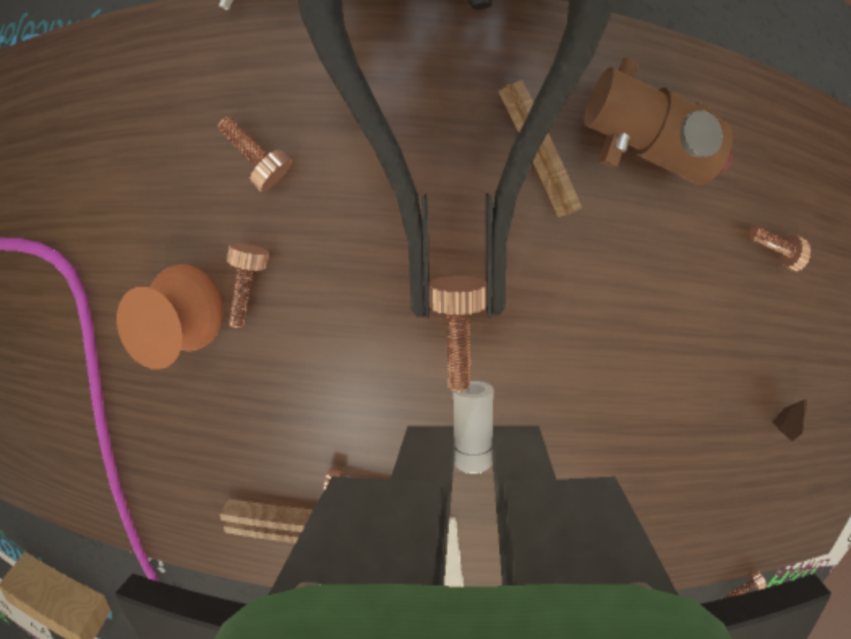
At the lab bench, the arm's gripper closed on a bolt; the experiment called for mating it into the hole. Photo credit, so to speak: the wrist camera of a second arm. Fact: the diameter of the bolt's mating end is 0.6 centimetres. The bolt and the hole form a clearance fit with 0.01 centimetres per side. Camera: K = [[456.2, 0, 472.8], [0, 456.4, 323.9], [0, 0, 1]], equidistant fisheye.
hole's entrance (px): (473, 389)
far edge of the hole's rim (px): (473, 384)
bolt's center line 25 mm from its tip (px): (458, 296)
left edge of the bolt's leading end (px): (448, 386)
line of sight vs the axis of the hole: 65°
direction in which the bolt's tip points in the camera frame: [0.00, 0.93, 0.37]
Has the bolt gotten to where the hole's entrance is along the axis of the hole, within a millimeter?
yes
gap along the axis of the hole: 1 mm
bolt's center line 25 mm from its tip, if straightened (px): (458, 293)
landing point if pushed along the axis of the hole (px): (459, 389)
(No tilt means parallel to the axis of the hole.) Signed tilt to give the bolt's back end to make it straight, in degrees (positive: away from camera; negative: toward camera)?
+5°
